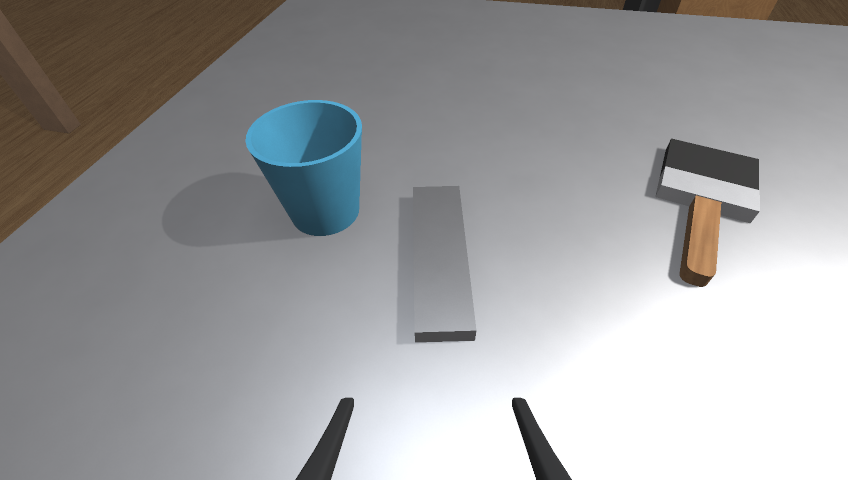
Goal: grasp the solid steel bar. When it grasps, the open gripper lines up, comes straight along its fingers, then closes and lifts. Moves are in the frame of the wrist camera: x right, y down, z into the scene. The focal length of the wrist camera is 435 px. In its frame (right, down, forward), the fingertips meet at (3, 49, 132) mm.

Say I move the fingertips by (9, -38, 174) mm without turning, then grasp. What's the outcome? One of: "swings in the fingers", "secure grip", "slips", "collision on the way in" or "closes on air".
secure grip

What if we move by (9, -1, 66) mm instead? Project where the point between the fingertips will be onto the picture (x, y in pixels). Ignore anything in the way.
(450, 345)

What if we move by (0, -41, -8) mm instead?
(433, 271)
